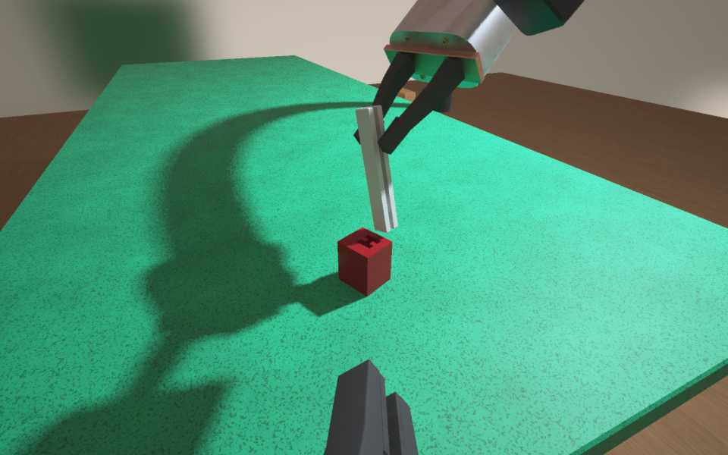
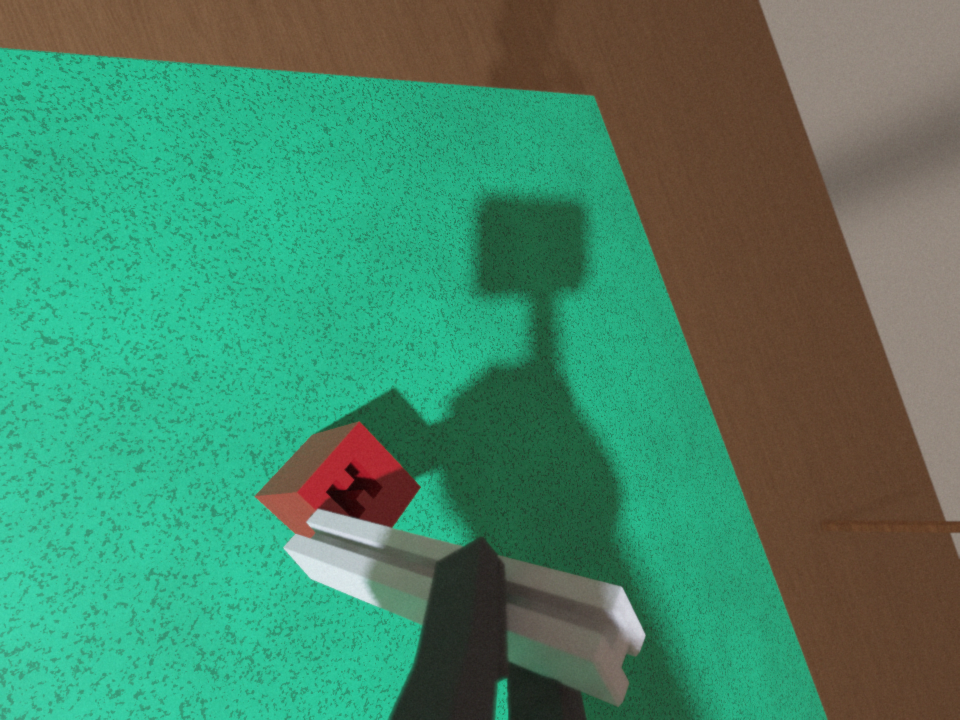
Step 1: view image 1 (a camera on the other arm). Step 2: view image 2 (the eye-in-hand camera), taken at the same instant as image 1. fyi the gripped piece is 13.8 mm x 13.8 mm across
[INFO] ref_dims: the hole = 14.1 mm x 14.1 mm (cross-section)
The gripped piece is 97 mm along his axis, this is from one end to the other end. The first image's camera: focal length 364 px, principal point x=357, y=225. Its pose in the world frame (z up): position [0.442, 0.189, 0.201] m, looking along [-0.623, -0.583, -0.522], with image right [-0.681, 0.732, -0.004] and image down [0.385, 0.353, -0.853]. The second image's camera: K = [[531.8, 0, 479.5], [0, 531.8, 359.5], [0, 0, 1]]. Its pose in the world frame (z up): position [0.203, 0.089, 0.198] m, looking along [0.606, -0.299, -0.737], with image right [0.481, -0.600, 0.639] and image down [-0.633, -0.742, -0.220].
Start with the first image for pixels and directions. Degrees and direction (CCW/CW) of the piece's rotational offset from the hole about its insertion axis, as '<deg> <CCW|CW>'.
2.6 CW
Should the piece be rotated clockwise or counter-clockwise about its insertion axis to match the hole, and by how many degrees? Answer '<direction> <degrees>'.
counter-clockwise 2.6
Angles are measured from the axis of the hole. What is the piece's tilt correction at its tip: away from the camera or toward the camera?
The tip needs 8.7° away from the camera.
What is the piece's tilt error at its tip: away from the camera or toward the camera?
The tip is off by 8.7° toward the camera.
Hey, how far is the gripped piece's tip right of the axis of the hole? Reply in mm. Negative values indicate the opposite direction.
13.9
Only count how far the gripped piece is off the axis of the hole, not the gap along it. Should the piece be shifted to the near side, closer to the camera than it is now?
Yes
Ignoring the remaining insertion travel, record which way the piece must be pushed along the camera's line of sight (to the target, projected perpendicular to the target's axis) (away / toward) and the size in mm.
Toward, 15.6 mm
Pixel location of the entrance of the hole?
x=368, y=241
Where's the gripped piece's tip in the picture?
x=386, y=228
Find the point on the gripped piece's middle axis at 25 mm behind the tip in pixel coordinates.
x=382, y=200
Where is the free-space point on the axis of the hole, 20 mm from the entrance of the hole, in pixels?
x=369, y=219
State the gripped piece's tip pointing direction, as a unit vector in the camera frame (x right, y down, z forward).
[0.17, 0.91, 0.37]
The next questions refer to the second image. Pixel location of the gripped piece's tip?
x=312, y=543
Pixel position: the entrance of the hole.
x=355, y=489
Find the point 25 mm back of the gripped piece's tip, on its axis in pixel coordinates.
x=365, y=560
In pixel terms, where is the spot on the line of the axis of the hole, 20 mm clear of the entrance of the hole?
x=387, y=486
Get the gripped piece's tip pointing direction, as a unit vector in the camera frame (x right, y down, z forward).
[-0.76, 0.04, 0.65]
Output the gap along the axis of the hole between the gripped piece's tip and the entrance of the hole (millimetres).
2.8 mm
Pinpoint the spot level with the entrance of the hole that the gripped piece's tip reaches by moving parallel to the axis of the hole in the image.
x=309, y=542
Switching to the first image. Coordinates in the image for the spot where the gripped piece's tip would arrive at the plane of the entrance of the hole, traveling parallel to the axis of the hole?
x=386, y=231
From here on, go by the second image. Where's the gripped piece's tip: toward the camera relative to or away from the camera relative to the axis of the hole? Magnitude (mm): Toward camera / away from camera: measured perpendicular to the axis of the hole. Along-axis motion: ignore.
Toward, 13.9 mm
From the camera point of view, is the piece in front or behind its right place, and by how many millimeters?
In front, 13.9 mm
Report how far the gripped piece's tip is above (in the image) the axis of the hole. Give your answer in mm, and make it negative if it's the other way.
-15.5
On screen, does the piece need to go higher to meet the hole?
Yes
